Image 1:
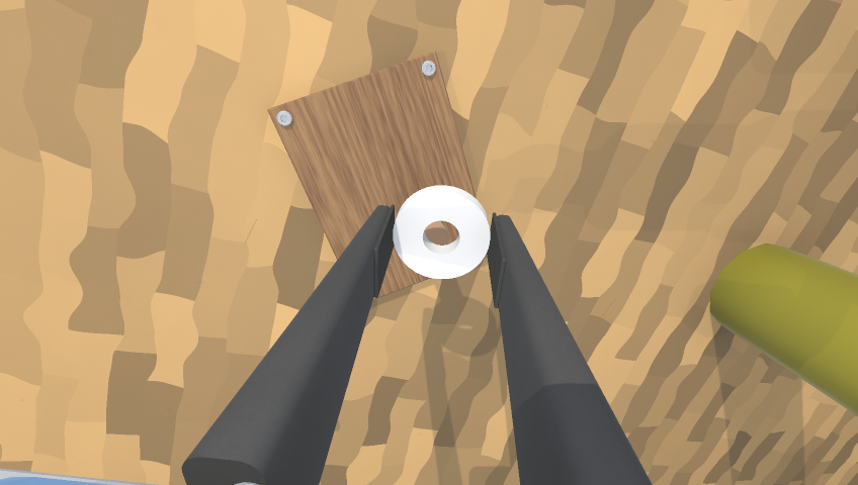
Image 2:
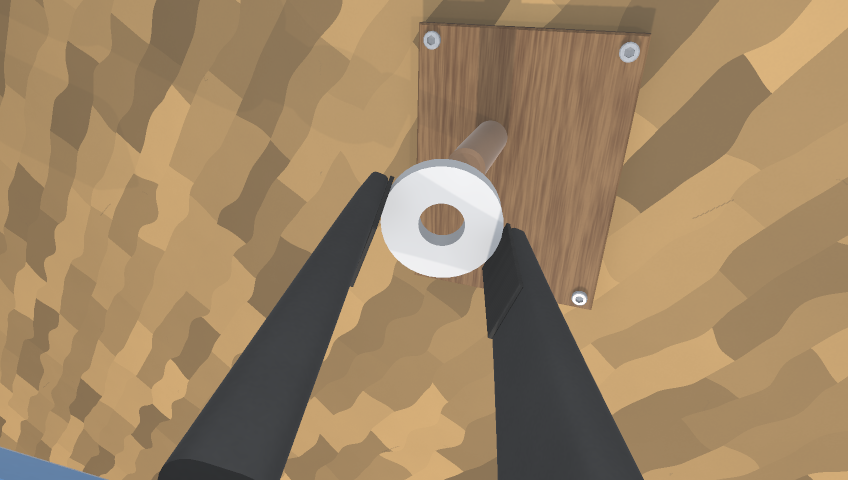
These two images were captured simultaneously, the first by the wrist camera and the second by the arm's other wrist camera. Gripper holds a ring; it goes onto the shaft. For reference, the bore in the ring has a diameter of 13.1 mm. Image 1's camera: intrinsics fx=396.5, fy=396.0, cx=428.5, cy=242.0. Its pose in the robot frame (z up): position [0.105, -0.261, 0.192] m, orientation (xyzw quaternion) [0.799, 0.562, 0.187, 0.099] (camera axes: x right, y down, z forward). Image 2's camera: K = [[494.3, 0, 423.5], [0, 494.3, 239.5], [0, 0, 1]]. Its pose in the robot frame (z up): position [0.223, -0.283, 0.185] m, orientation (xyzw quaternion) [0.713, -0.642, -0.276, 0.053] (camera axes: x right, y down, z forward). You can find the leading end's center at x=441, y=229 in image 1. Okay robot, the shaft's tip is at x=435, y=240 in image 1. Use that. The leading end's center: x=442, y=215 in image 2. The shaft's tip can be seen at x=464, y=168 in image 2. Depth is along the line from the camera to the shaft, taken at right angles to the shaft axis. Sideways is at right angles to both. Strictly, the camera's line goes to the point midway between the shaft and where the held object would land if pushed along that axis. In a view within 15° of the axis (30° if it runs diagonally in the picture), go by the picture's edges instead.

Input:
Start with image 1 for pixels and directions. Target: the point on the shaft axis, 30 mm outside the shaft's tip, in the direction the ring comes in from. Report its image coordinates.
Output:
x=453, y=273
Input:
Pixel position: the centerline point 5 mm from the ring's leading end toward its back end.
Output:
x=441, y=235
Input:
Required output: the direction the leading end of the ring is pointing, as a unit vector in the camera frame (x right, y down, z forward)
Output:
[0.06, -0.45, 0.89]
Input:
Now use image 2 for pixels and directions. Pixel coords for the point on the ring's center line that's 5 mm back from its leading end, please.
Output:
x=441, y=222
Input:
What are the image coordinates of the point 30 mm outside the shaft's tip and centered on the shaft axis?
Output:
x=434, y=205
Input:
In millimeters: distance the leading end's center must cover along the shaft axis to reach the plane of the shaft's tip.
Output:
14.3 mm
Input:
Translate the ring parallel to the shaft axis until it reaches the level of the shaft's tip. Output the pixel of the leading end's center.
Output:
x=455, y=197
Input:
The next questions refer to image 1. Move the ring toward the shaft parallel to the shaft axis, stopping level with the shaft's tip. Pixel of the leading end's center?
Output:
x=434, y=217
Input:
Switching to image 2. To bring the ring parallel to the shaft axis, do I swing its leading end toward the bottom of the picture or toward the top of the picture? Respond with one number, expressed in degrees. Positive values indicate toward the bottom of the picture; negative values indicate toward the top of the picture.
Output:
0
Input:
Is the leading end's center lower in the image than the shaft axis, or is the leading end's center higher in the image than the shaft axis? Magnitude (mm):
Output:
Lower, 9.9 mm
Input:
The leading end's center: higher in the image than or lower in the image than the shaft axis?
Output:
Lower
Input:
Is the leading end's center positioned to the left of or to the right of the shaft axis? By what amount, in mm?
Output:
Left, 2.6 mm
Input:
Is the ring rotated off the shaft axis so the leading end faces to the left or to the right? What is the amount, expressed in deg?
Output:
Left, 15 degrees
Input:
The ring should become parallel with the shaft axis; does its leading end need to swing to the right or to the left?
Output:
Right
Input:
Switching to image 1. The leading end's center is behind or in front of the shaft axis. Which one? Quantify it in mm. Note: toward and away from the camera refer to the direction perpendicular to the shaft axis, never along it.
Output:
In front, 9.3 mm
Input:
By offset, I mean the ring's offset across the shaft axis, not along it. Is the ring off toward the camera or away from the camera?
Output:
toward the camera
